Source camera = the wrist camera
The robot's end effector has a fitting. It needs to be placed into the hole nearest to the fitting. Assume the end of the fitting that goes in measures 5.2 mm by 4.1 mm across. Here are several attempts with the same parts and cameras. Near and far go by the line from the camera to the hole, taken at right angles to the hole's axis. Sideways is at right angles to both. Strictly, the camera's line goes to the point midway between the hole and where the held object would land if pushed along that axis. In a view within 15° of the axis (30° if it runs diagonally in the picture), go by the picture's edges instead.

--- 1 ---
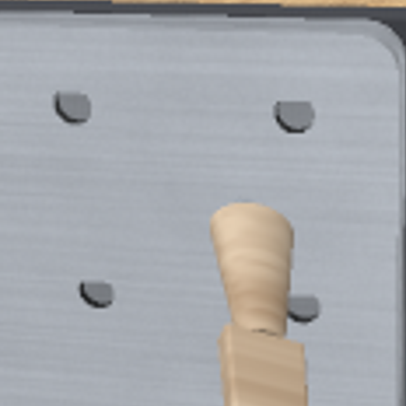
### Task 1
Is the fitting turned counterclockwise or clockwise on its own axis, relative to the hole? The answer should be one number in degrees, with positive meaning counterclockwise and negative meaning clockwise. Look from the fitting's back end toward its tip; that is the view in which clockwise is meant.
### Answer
-25
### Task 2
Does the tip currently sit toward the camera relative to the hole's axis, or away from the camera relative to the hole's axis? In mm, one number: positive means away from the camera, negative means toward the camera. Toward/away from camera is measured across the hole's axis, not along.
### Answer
3.2
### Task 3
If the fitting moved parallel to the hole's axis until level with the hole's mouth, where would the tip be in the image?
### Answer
(293, 137)

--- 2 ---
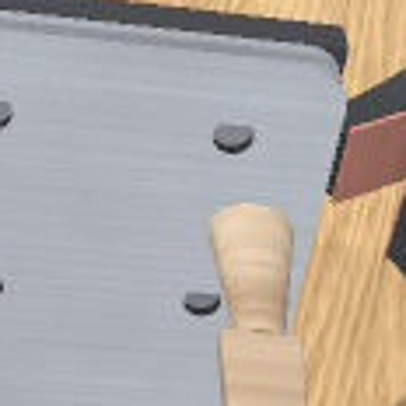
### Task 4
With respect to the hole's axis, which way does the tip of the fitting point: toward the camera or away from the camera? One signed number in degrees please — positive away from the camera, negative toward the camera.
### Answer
5
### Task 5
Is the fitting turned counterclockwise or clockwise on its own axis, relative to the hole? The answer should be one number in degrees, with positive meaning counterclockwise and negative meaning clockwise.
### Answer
-1
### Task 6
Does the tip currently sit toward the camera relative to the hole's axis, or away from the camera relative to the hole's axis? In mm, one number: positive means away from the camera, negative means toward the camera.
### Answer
-2.9
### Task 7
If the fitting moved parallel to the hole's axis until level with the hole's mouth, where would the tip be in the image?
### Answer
(236, 118)

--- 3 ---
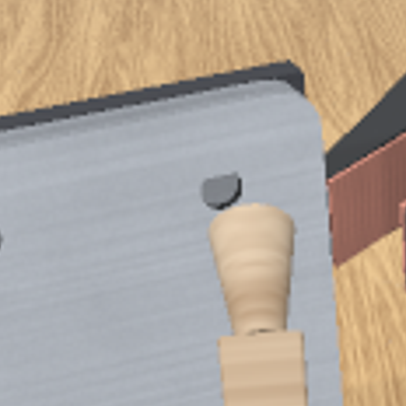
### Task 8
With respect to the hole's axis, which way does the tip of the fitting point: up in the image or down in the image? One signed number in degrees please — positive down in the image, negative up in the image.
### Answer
-12
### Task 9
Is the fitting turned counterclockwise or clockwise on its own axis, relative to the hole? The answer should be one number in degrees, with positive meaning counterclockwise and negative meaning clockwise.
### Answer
0
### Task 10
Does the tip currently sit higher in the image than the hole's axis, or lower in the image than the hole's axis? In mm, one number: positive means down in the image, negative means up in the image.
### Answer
-1.3
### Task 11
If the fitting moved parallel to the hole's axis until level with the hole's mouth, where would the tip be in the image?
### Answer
(223, 179)

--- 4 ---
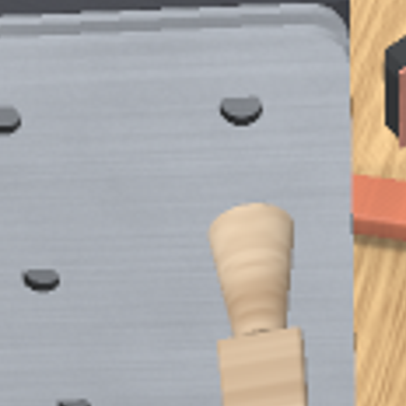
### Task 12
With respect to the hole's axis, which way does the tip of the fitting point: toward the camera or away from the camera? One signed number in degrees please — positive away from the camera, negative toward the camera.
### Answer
9
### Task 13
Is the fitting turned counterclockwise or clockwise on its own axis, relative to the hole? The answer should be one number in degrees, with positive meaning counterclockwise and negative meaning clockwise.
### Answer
6
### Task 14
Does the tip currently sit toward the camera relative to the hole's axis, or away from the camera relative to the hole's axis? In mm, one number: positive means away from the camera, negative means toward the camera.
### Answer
1.1
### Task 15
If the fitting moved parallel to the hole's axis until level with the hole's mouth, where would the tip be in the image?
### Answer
(252, 115)

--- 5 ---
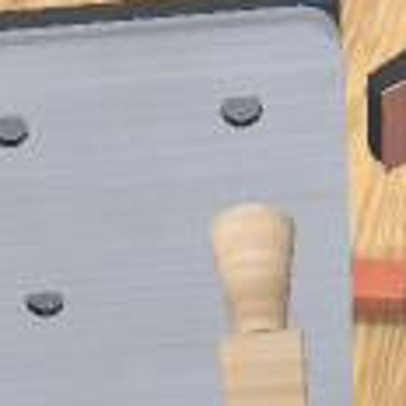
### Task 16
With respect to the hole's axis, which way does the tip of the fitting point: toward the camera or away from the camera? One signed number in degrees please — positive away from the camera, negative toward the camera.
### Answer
0
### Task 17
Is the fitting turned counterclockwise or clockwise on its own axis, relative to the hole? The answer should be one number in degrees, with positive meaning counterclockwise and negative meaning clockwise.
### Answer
0
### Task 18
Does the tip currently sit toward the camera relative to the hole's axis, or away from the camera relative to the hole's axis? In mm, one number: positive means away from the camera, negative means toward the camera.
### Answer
0.0
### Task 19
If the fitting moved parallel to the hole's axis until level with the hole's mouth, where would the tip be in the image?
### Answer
(241, 109)

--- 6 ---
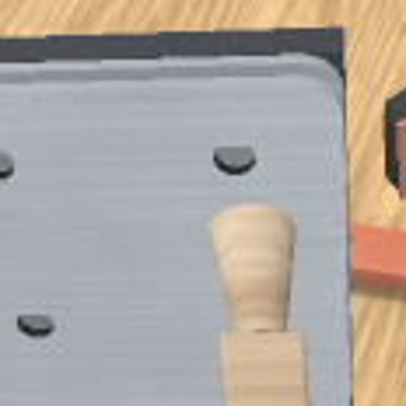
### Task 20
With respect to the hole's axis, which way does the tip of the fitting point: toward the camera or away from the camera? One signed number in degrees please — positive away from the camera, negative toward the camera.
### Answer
7
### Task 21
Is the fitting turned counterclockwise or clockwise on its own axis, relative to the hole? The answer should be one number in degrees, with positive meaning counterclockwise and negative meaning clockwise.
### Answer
-5
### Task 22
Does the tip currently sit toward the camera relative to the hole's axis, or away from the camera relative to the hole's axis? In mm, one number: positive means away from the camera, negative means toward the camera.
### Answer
-2.4
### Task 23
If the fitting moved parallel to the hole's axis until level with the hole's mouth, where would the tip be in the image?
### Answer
(255, 145)

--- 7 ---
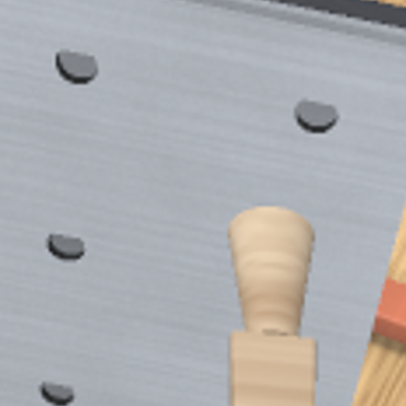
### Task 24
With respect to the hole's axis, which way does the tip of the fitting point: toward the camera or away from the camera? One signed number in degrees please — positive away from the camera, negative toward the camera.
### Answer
3
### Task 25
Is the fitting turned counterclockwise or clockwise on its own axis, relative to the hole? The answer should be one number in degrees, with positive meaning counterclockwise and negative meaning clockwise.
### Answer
1
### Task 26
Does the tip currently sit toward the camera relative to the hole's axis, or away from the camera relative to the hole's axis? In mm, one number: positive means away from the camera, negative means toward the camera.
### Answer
4.1
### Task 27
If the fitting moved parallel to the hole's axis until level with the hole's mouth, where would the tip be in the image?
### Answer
(289, 135)

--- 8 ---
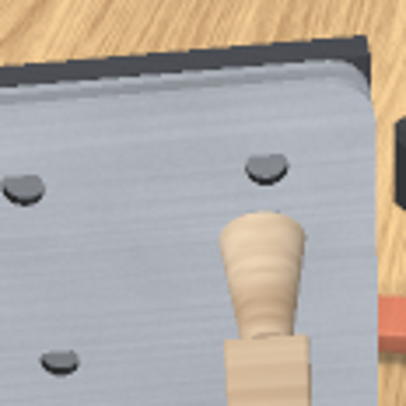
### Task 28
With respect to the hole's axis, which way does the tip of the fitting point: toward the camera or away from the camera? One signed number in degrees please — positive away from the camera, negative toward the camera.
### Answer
2
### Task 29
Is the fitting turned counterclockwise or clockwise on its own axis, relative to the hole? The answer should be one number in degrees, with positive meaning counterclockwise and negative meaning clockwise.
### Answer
0
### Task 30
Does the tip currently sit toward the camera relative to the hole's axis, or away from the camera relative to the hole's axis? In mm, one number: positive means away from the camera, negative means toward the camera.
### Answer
-0.3
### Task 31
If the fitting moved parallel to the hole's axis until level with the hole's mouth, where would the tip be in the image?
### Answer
(256, 166)
